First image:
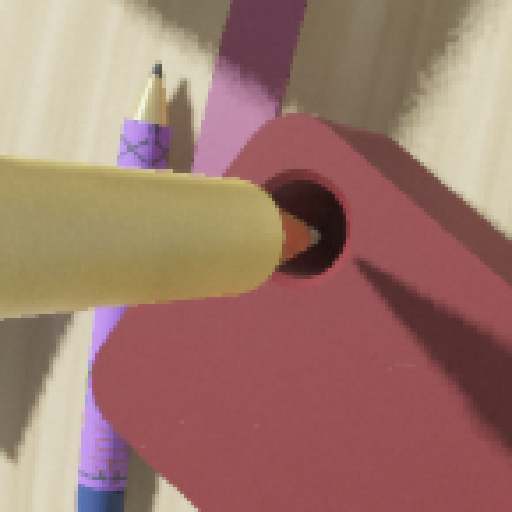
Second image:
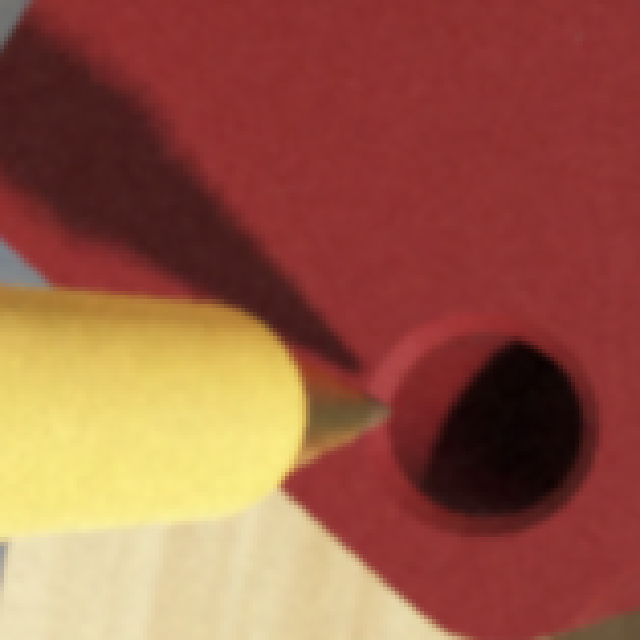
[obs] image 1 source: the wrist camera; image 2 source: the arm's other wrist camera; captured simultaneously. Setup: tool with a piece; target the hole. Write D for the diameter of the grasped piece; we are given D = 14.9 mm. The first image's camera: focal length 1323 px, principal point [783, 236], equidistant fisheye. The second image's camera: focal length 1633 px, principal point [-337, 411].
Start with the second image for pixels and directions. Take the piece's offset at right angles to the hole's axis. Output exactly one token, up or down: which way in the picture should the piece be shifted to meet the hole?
down
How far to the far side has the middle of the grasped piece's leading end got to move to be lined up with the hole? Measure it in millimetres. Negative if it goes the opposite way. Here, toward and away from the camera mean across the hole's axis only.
-5.3
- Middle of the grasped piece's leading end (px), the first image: [315, 236]
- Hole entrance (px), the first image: [298, 229]
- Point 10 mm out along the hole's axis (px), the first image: [274, 228]
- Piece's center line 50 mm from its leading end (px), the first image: [171, 236]
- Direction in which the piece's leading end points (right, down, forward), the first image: [0.00, 0.00, 1.00]
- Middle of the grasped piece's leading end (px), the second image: [381, 411]
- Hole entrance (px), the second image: [475, 425]
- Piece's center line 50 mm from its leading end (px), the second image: [63, 411]
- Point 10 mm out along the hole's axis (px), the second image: [431, 425]
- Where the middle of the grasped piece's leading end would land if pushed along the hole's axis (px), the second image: [410, 411]
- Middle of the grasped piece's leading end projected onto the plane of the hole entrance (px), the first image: [329, 236]
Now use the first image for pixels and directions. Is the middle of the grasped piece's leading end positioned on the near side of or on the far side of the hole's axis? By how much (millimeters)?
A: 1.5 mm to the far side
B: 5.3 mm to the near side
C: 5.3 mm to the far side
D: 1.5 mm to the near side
B
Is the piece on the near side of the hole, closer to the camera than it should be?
Yes
